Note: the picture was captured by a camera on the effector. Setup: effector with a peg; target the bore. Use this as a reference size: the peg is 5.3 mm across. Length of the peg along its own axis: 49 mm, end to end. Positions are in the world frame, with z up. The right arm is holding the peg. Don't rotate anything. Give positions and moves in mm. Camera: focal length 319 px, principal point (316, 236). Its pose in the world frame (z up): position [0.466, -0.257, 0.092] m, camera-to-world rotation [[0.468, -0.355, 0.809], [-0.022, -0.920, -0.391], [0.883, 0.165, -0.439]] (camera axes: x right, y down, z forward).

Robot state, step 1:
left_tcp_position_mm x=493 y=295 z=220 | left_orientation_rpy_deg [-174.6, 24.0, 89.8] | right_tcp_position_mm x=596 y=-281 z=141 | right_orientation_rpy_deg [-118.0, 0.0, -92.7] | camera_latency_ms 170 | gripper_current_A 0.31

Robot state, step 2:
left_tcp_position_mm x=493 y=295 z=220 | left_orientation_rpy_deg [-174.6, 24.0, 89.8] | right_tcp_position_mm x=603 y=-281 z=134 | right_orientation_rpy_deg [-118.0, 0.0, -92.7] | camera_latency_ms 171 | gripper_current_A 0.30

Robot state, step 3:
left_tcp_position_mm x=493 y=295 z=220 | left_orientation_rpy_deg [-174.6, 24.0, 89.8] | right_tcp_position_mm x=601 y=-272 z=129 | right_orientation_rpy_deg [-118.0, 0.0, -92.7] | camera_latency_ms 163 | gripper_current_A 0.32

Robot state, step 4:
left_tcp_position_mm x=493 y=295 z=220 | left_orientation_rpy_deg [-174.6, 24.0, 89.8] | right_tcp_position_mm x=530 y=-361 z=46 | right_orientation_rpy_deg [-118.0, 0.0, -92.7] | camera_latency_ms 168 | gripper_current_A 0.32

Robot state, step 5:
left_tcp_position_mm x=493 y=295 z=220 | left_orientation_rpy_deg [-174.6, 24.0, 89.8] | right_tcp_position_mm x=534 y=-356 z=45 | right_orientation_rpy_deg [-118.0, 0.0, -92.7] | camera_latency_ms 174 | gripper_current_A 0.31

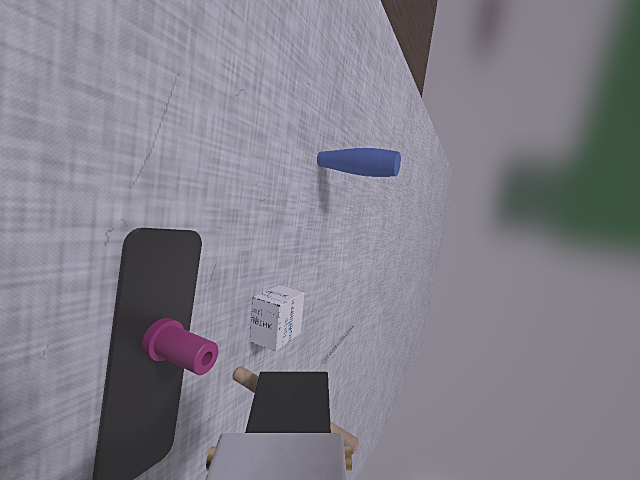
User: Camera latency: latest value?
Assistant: 174 ms
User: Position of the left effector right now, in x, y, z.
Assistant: x=493 y=295 z=220
